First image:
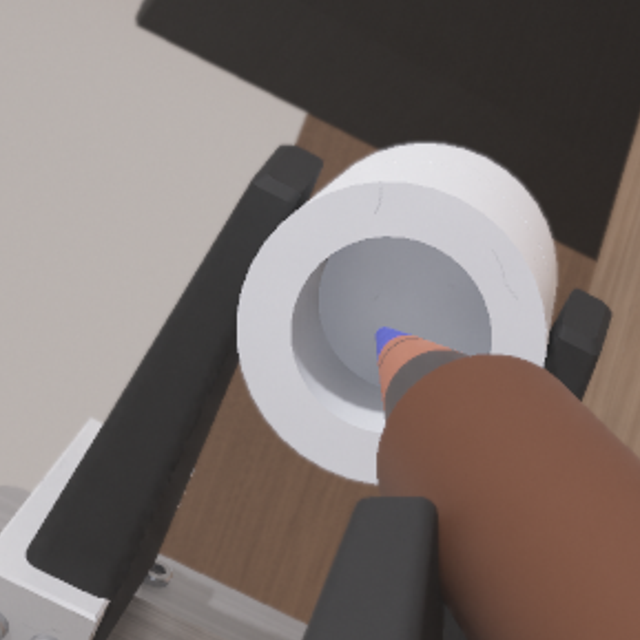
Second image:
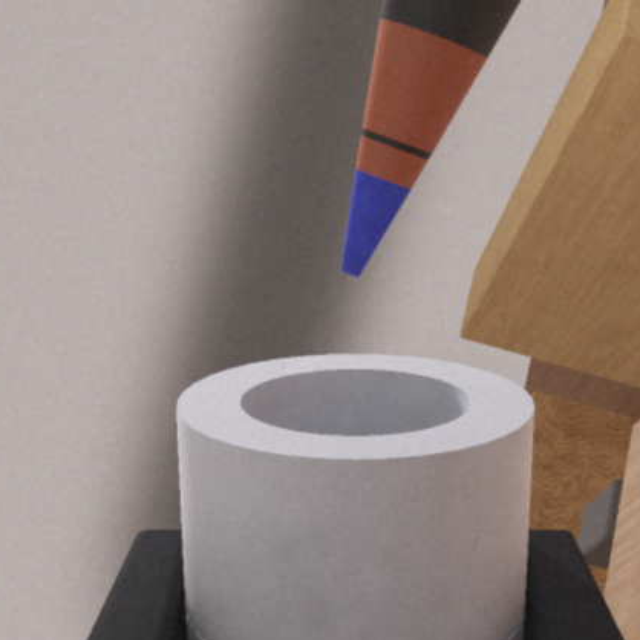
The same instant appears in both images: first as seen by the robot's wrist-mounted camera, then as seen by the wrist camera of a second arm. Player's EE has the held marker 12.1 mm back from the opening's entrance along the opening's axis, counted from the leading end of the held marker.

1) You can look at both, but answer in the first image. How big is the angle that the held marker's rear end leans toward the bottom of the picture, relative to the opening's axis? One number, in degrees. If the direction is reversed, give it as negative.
+5
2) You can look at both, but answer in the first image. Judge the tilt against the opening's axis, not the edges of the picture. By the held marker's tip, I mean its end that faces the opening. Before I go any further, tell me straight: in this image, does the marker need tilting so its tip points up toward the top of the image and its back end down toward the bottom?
No
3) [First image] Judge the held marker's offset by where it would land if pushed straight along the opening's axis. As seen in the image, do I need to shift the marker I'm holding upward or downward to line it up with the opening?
downward
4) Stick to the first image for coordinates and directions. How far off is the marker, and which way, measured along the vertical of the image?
2.5 mm toward the top
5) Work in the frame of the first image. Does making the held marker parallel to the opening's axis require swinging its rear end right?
No
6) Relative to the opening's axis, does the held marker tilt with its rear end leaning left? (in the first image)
No
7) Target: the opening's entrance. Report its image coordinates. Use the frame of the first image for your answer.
(391, 336)
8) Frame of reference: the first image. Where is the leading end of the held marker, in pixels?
(384, 335)
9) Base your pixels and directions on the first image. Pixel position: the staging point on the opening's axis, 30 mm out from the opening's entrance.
(355, 397)
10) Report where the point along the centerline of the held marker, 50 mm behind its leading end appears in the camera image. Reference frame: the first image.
(520, 504)
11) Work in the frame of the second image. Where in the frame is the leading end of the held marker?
(350, 273)
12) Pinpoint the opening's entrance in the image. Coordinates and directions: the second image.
(355, 399)
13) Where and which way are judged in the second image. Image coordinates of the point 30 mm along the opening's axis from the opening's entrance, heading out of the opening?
(355, 84)
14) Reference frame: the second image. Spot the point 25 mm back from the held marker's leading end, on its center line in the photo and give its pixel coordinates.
(440, 19)
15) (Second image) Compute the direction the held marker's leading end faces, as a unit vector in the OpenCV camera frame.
[-0.34, 0.91, 0.24]
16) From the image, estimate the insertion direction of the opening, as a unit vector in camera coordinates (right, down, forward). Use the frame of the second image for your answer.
[0.00, 0.95, 0.32]
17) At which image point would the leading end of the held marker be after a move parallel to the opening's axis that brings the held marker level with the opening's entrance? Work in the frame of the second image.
(350, 392)
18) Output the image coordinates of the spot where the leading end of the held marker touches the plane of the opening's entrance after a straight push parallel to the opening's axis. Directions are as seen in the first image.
(397, 314)
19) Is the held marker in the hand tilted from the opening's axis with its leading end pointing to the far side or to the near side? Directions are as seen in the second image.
Near side
